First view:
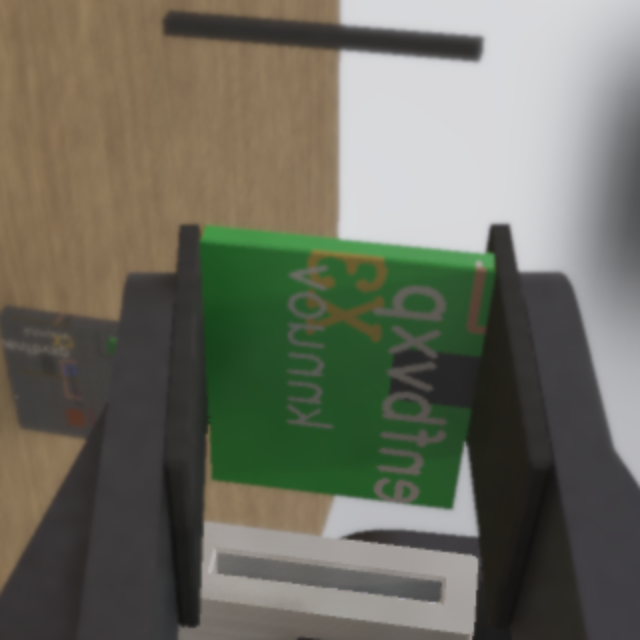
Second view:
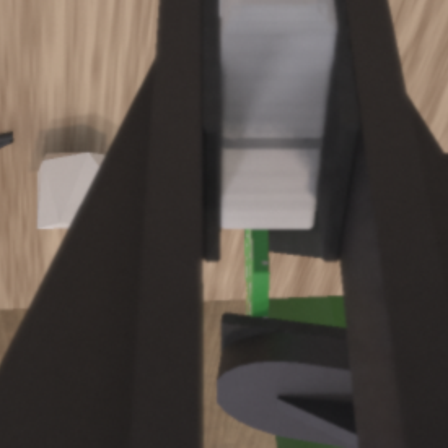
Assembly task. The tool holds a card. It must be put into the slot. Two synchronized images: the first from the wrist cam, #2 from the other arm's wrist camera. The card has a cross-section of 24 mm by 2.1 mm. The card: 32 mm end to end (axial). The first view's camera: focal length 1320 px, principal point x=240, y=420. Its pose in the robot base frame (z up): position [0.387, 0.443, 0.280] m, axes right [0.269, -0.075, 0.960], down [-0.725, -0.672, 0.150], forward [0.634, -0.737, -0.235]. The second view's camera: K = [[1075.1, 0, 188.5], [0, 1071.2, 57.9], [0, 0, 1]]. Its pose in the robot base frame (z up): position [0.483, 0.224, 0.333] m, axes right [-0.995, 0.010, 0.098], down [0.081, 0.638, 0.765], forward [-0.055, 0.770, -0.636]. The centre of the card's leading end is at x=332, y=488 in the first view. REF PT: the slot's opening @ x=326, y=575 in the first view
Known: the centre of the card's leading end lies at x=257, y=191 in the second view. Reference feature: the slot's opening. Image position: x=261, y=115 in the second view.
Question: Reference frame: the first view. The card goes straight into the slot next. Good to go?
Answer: Yes. It's lined up and straight, so guide it straight in.

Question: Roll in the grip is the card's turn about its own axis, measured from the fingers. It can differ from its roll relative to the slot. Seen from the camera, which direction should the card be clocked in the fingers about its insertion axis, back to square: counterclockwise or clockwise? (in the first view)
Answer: counterclockwise

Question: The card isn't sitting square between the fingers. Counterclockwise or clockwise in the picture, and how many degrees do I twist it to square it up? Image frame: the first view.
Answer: Counterclockwise, 9°
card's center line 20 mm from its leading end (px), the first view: x=340, y=348
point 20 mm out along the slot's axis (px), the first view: x=334, y=456
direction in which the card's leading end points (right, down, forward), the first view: [0.02, 0.65, 0.76]
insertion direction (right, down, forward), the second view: [-0.02, -0.69, -0.73]
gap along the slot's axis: 15 mm
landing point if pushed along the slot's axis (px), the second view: x=261, y=115
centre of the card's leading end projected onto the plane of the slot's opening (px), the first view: x=326, y=575

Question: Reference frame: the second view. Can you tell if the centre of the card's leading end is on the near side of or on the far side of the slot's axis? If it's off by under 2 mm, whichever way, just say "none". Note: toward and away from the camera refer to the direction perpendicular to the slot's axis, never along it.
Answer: none
